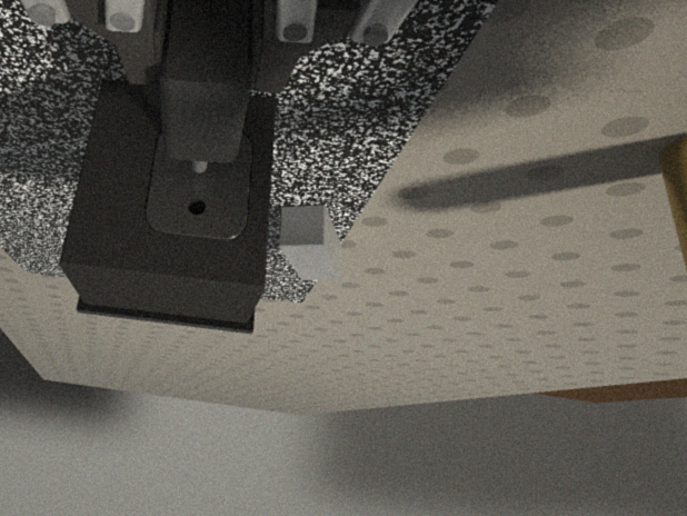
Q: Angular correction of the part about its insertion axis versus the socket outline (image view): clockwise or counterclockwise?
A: clockwise

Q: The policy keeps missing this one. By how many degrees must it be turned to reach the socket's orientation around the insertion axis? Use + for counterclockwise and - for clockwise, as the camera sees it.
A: -3°

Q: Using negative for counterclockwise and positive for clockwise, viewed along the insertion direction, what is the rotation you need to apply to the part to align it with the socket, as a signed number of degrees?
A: +3°

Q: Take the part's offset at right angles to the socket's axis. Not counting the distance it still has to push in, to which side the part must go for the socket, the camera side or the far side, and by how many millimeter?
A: To the camera side, 12 mm.

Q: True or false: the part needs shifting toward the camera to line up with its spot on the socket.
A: True

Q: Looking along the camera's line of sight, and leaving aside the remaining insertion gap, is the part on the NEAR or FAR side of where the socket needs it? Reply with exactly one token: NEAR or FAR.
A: FAR
